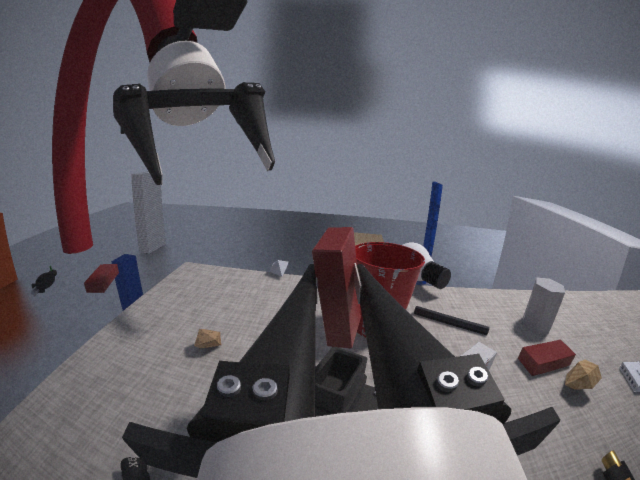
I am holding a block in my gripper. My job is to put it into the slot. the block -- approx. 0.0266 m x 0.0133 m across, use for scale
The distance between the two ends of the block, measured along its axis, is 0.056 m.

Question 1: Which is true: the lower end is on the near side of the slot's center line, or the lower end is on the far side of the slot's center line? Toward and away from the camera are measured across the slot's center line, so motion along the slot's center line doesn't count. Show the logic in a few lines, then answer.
Lower end at (345, 331), slot at (338, 368)
Gap along the axis ≈ 26.1 mm
Pushed straight in, it lands at (340, 365)
Its miss has a component of 3.3 px to the far side
Scale that way ≈ 1.12 px/mm
Offset = 3.3 / 1.12 = 2.9 mm
=> far side
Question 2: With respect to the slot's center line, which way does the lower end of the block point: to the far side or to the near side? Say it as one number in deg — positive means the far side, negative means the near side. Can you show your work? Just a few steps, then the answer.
If it were straight, the block would be seen about 54° from end-on
It's seen about 49° from end-on
Its tail end leans 54 - 49 = 5° to the near side, so its lower end points to the far side
=> 5
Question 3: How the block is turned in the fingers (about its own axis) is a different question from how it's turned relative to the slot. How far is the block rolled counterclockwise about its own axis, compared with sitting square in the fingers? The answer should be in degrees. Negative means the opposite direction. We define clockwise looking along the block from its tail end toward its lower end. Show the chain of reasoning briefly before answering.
Across its lower end, its midline runs from (334, 330) to (355, 332)
Square in the fingers, that would run from (334, 332) to (355, 330)
So it's rolled about 17° clockwise
=> -17
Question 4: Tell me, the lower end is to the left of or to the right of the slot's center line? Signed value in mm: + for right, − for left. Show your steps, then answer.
Lower end at (345, 331), slot at (338, 368)
Gap along the axis ≈ 26.1 mm
Pushed straight in, it lands at (340, 365)
Its miss has a component of 2.0 px right
Scale that way ≈ 1.69 px/mm
Offset = 2.0 / 1.69 = 1.2 mm
=> 1.2
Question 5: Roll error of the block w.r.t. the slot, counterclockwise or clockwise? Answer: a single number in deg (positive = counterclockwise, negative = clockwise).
11
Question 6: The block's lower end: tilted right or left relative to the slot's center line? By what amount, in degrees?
right, 10 deg
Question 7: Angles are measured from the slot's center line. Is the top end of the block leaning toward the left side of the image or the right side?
Left side
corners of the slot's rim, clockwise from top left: (335, 349), (361, 358), (341, 391), (311, 379)
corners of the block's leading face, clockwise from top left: (339, 316), (359, 317), (350, 348), (328, 346)
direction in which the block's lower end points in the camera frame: [0.14, 0.92, 0.38]
